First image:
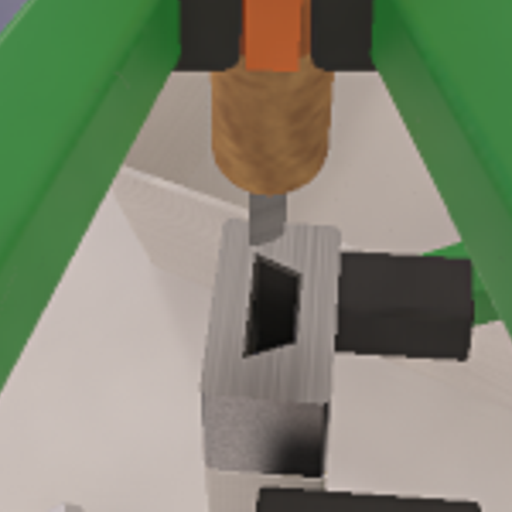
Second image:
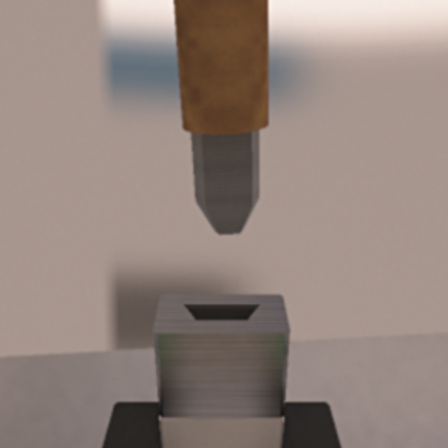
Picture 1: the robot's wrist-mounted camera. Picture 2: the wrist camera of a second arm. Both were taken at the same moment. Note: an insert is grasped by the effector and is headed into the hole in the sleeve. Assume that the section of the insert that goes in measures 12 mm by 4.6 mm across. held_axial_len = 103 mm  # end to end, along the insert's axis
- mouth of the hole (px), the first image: [274, 305]
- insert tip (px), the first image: [268, 226]
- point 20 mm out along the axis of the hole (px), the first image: [275, 219]
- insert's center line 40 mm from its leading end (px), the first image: [273, 32]
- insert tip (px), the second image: [229, 232]
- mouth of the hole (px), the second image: [221, 312]
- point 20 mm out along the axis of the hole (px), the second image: [221, 213]
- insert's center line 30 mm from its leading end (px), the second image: [222, 51]
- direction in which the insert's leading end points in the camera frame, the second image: [0.04, 0.84, 0.54]
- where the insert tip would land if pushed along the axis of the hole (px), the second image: [228, 310]
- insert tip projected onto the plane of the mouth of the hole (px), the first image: [267, 295]
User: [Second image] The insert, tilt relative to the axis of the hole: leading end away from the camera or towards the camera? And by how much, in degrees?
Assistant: away, 1°
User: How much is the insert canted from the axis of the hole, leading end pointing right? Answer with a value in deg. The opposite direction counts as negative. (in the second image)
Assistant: 2
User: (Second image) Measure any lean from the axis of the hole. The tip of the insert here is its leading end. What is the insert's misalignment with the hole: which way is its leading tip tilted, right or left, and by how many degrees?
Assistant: Right, 2 degrees
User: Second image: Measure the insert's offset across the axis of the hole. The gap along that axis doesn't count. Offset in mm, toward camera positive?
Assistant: -1.1 mm
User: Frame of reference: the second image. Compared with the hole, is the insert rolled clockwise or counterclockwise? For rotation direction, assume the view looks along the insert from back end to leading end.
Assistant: counterclockwise
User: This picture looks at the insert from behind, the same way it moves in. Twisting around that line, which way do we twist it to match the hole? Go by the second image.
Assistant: Clockwise.
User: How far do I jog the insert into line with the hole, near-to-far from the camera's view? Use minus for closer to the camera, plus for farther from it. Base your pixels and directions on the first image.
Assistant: -1.5 mm
